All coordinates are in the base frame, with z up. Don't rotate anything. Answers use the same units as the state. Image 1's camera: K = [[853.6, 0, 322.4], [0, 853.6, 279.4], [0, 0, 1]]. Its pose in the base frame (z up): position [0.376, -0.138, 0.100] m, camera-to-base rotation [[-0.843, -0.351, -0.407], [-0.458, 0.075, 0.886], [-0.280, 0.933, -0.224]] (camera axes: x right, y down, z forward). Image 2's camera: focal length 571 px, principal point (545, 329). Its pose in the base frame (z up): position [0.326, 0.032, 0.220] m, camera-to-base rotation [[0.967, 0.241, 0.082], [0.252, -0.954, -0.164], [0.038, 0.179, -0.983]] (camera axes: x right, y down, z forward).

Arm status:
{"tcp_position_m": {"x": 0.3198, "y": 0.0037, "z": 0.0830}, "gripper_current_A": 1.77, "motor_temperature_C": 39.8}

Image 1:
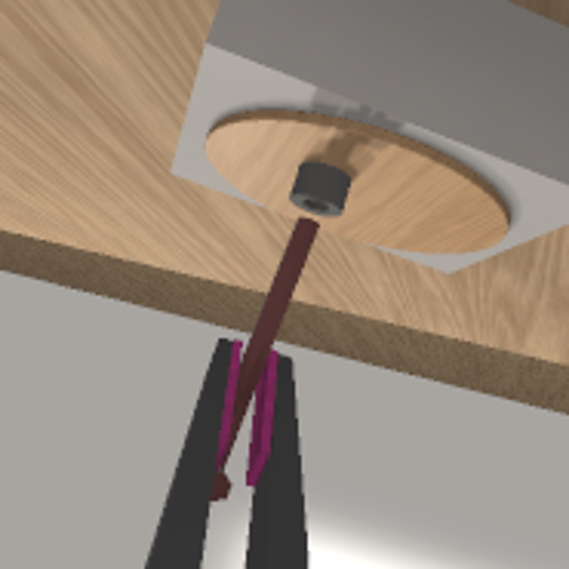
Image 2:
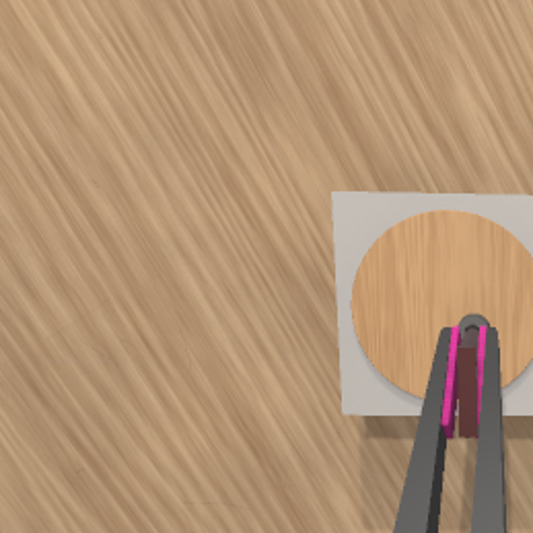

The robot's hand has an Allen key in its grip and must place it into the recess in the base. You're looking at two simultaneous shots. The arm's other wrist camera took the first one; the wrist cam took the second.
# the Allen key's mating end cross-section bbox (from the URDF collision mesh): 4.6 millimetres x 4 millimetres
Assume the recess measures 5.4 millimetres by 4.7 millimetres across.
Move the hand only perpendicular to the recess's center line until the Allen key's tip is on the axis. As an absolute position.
{"x": 0.3195, "y": 0.0037, "z": 0.0830}
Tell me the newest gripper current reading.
1.77 A
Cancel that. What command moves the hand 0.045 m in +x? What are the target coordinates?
{"x": 0.3648, "y": 0.0037, "z": 0.0830}
